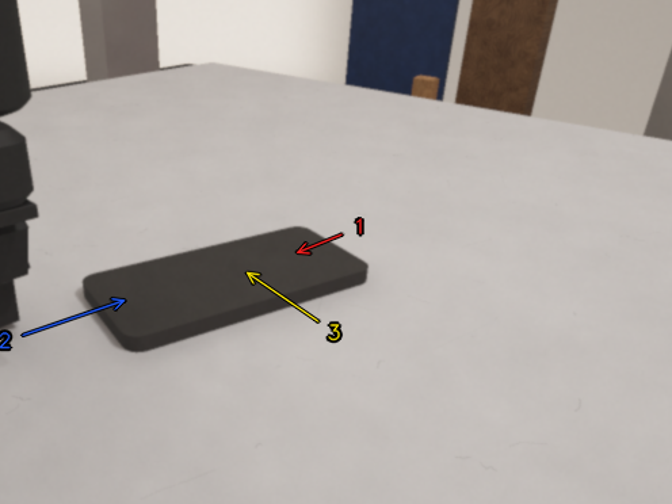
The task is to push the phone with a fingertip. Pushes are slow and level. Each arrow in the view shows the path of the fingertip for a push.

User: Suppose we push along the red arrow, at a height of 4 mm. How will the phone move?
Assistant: It slides along with almost no turn.
